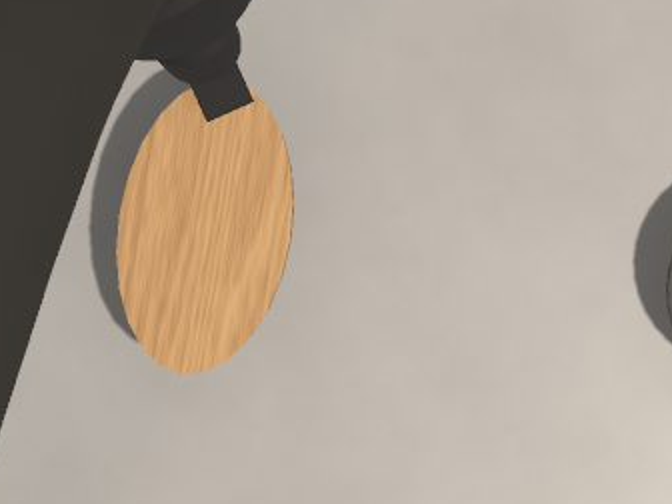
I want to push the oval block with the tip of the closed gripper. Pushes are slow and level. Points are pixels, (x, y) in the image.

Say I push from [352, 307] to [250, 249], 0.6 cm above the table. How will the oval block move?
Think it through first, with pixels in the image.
In the image, it goes mostly left.
The center of mass is at [207, 226].
The push's line passes through the center of mass.
Pushing left, through the center of mass, slides it with almost no turn.
Answer: It slides along with almost no turn.
